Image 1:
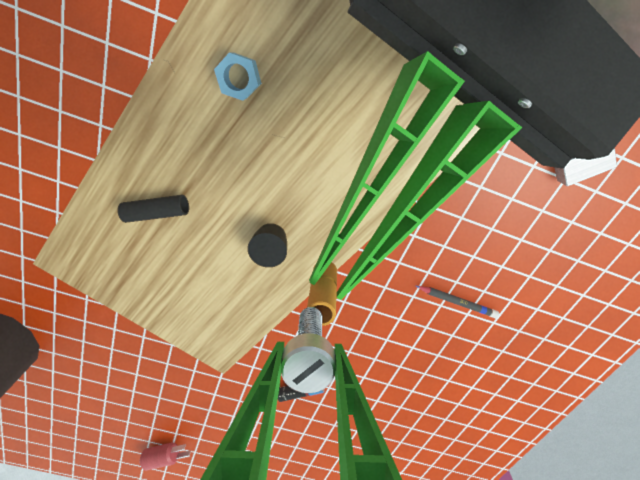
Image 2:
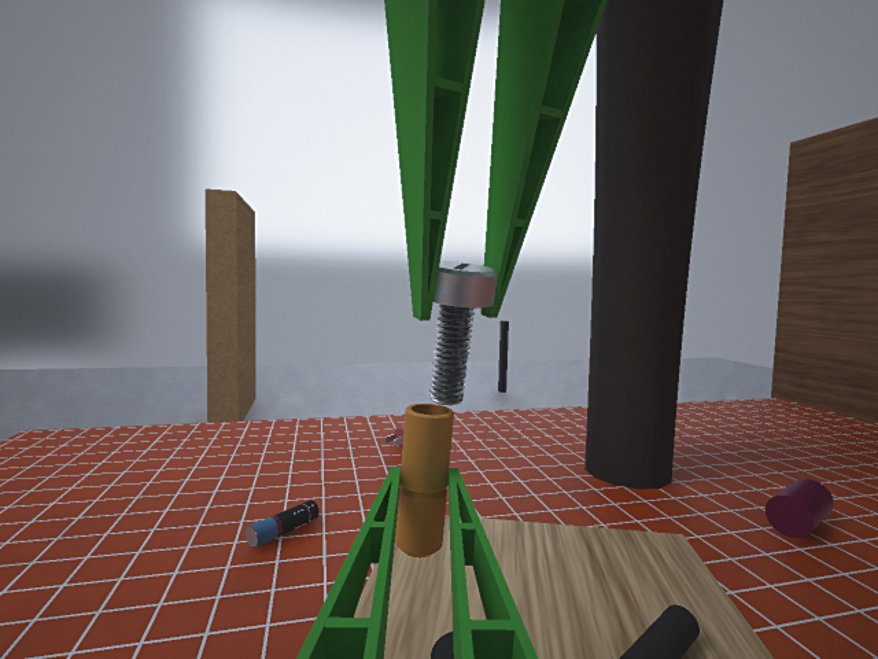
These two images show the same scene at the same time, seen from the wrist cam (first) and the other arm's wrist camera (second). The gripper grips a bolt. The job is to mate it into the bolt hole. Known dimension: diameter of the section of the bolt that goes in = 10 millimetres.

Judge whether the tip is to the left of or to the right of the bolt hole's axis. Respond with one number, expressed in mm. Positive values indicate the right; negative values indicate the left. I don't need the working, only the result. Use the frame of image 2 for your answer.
4.1

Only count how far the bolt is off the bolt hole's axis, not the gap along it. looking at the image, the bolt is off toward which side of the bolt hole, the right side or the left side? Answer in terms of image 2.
the right side

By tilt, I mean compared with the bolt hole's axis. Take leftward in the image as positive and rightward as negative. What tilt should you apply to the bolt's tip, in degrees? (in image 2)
-2°

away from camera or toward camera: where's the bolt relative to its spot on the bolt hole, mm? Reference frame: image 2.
away from camera, 1.7 mm

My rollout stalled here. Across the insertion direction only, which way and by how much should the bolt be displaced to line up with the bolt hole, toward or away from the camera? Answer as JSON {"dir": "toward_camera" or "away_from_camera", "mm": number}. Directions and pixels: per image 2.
{"dir": "toward_camera", "mm": 1.7}

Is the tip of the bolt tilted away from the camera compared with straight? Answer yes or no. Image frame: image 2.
yes

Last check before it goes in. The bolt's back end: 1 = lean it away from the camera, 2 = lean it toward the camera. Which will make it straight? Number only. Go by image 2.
1

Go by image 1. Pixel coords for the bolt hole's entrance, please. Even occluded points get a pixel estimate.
(320, 314)

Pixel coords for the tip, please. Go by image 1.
(310, 316)

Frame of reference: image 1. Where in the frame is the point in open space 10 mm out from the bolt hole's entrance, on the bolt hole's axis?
(319, 329)

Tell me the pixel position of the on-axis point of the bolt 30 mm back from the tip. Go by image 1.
(308, 358)

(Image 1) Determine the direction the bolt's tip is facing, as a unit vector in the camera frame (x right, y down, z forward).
[-0.01, -0.28, 0.96]

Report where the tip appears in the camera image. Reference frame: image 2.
(445, 398)

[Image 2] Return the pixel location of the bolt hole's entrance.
(430, 409)

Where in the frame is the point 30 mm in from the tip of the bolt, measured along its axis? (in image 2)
(458, 293)

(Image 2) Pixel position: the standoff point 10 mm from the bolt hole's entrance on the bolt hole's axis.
(432, 374)

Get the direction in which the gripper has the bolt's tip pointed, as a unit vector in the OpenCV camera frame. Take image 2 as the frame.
[-0.11, 0.96, 0.24]

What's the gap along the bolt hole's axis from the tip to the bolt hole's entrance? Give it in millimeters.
3.1 mm

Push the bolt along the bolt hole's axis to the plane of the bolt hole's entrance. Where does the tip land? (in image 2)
(444, 409)

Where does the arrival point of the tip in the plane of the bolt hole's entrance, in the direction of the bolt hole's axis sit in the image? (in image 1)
(311, 312)

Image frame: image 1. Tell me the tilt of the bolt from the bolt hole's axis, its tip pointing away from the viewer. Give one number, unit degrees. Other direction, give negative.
8

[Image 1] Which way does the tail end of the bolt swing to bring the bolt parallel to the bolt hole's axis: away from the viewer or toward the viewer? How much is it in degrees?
Away, 8 degrees
